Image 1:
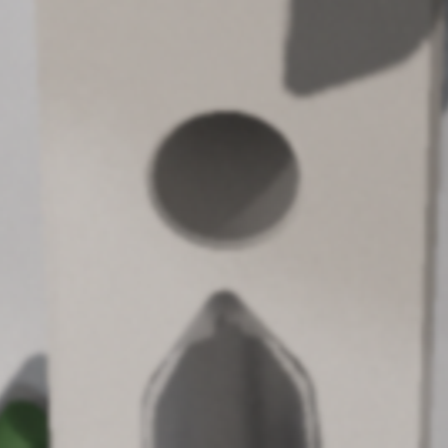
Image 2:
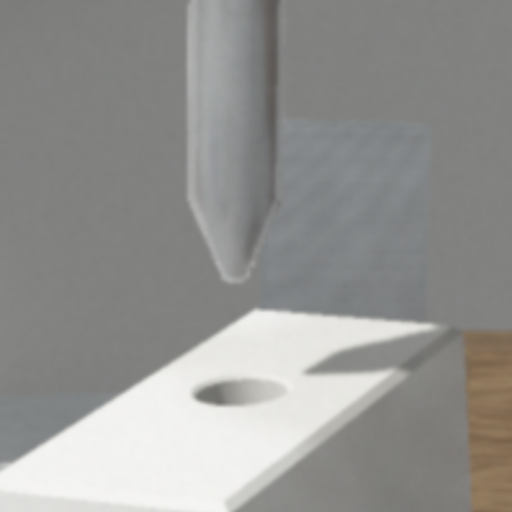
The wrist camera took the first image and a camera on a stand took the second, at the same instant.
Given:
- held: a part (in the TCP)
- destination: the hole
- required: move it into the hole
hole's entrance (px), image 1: (226, 180)
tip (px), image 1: (223, 307)
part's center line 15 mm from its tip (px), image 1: (228, 413)
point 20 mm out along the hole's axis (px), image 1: (215, 293)
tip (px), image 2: (234, 279)
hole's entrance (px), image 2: (241, 389)
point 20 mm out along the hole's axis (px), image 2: (233, 284)
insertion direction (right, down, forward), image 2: [0.02, 0.95, 0.30]
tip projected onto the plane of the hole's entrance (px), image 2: (243, 391)
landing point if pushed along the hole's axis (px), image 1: (233, 185)

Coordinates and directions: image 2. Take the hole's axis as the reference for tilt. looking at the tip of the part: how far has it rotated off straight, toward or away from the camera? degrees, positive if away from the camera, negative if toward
+2°
